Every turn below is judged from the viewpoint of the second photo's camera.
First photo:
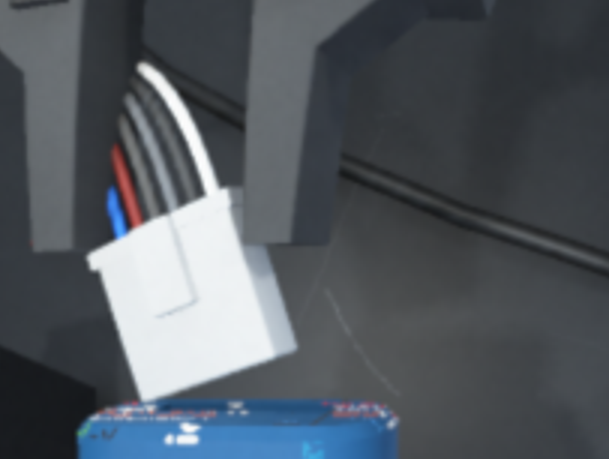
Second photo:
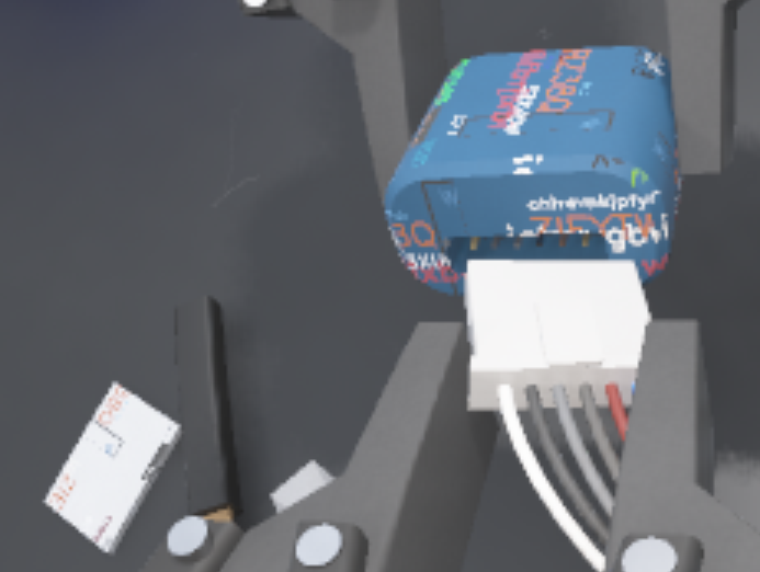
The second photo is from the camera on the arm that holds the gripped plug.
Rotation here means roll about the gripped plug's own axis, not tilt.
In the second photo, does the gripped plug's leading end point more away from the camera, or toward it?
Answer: Away
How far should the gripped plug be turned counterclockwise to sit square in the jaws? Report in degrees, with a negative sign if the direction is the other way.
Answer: 17
